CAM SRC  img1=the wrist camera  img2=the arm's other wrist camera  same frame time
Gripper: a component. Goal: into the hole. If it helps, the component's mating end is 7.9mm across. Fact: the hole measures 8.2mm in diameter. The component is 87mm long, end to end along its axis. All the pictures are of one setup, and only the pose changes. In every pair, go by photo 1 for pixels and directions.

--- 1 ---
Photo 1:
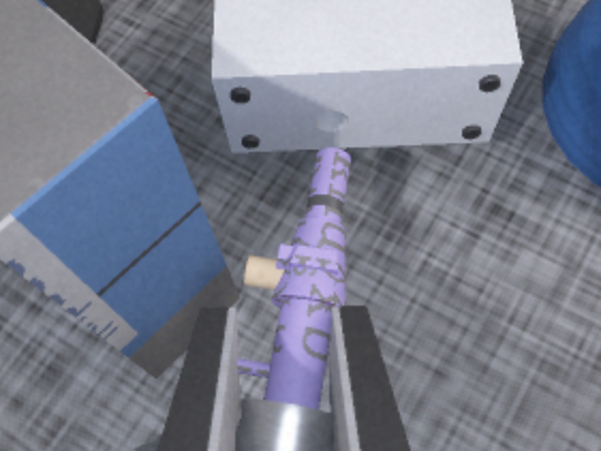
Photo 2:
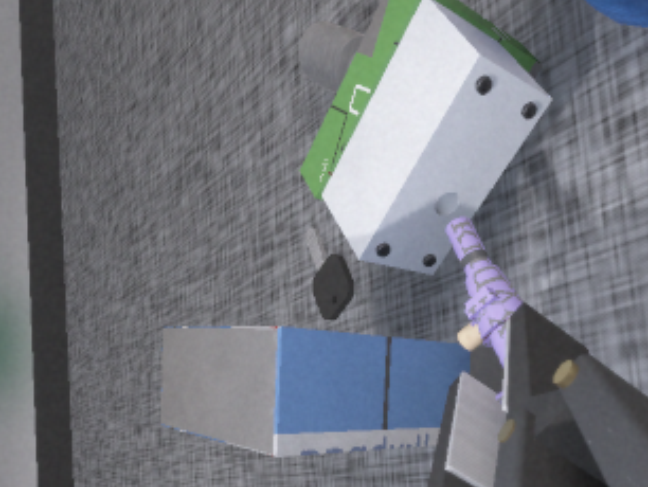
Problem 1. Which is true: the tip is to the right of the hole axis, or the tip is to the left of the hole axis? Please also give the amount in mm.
Right, 0.2 mm
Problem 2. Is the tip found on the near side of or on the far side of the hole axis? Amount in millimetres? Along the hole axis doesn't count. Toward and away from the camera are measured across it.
Near side, 2.9 mm
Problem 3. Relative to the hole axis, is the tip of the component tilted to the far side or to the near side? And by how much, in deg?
Near side, 2.3 degrees

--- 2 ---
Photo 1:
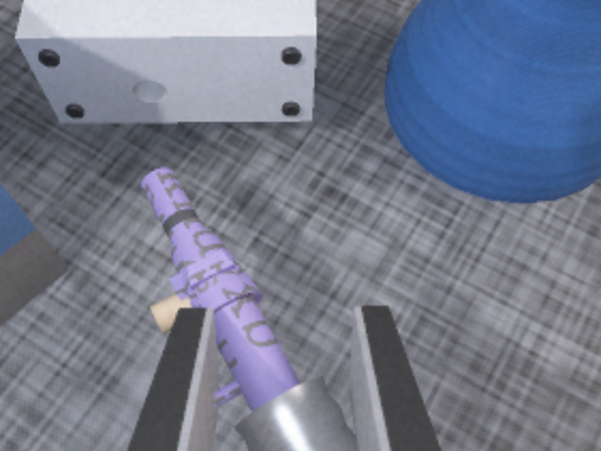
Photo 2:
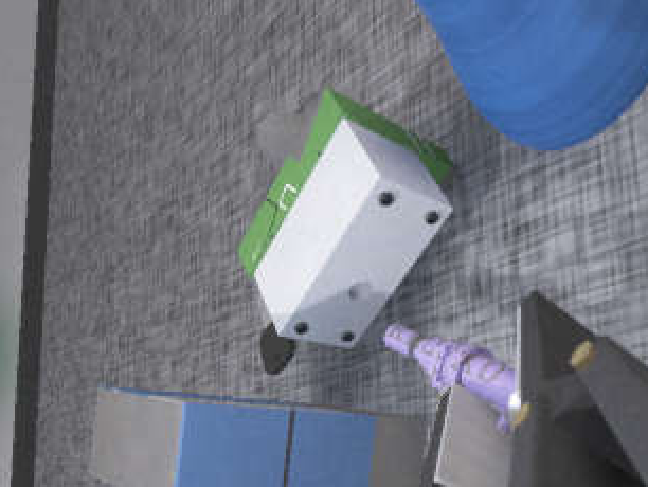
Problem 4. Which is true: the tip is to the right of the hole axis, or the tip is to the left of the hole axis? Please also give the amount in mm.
Right, 3.4 mm
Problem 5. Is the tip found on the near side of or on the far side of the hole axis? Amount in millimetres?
Near side, 1.1 mm

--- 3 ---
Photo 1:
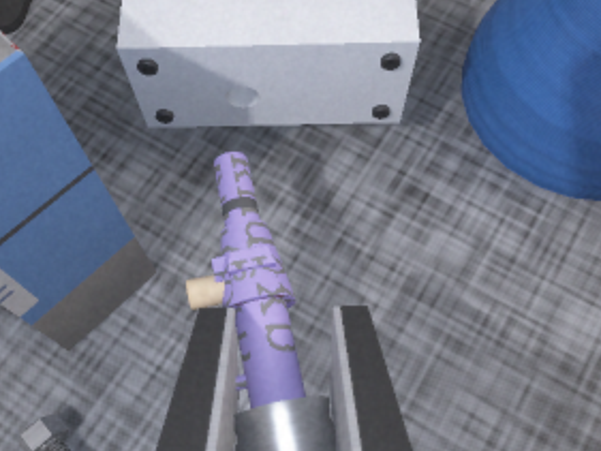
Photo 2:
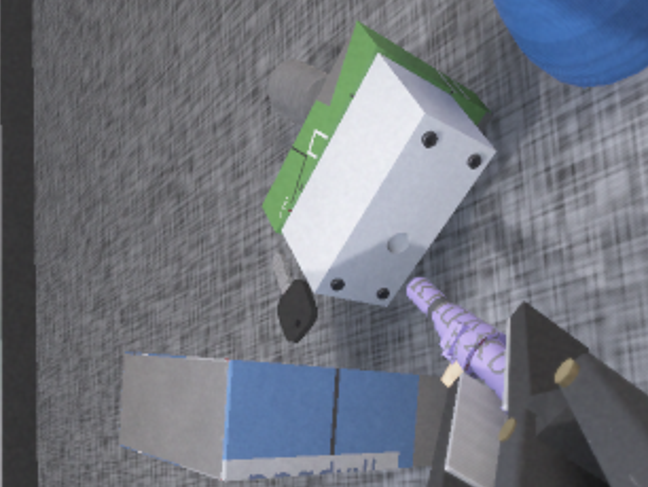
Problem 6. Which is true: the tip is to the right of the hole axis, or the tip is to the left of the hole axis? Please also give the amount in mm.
Left, 2.5 mm
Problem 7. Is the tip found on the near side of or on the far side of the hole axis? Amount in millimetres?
Near side, 0.9 mm
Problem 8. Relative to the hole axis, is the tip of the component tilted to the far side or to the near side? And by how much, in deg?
Near side, 0.3 degrees

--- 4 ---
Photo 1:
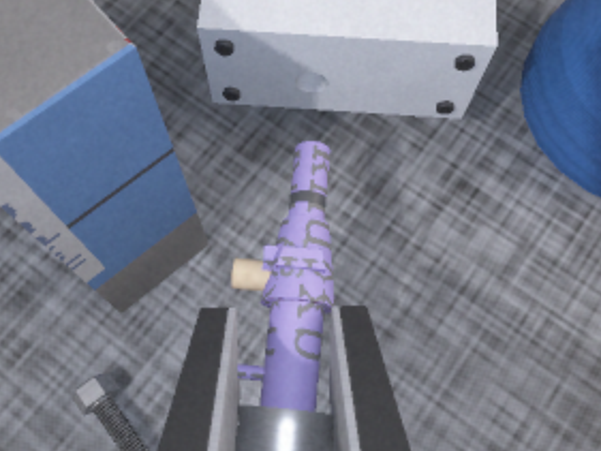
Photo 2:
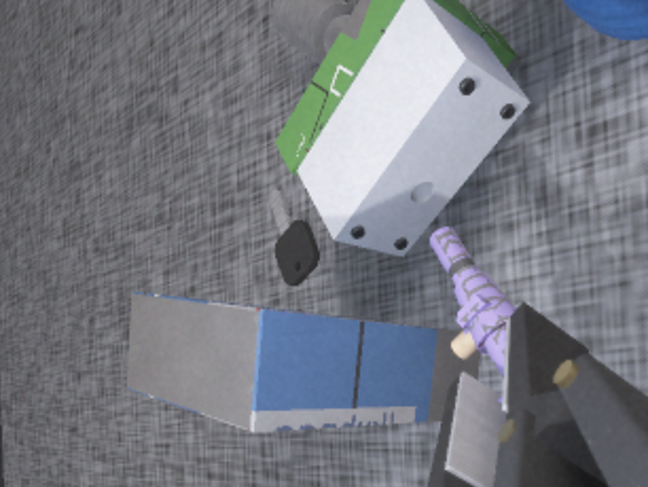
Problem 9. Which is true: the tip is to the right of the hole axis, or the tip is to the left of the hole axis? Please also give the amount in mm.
Right, 1.5 mm
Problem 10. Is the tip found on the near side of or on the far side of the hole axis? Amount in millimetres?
Near side, 7.5 mm
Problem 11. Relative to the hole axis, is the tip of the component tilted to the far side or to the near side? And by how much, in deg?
Near side, 2.8 degrees
